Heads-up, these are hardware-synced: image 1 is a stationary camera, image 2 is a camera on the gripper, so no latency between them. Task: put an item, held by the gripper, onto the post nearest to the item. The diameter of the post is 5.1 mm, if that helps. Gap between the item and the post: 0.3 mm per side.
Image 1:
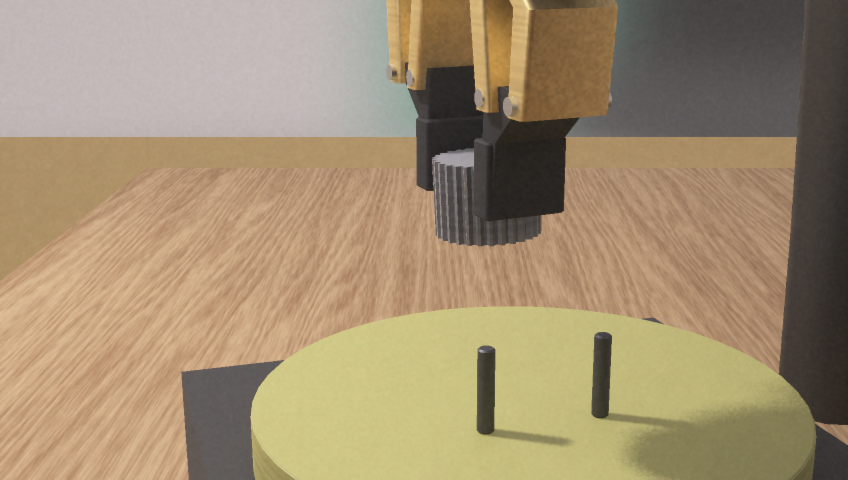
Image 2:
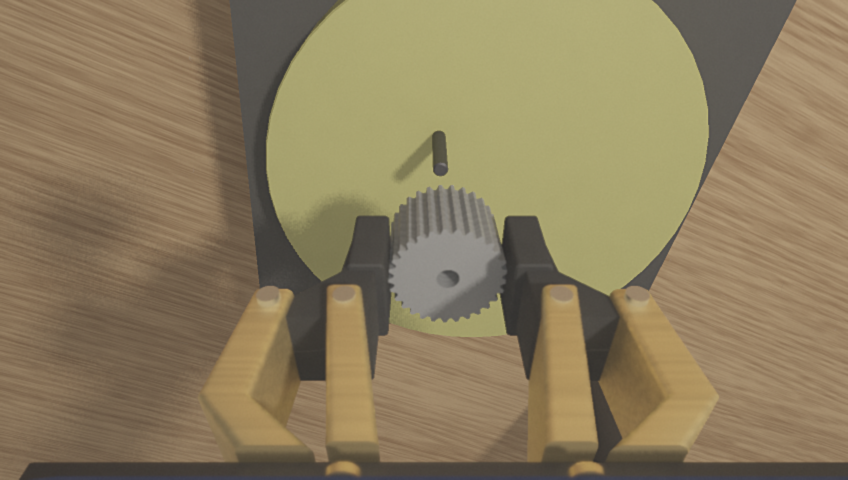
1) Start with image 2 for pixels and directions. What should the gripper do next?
It's lined up and straight, so push it straight on.
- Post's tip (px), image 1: (486, 348)
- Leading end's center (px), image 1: (488, 232)
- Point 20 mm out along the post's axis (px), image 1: (487, 280)
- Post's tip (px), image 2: (440, 170)
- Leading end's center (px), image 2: (443, 230)
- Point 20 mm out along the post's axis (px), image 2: (442, 203)
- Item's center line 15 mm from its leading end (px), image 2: (446, 263)
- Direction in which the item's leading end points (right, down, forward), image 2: [-0.03, -0.57, 0.82]
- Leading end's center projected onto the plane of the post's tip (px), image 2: (440, 170)
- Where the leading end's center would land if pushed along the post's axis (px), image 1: (487, 348)
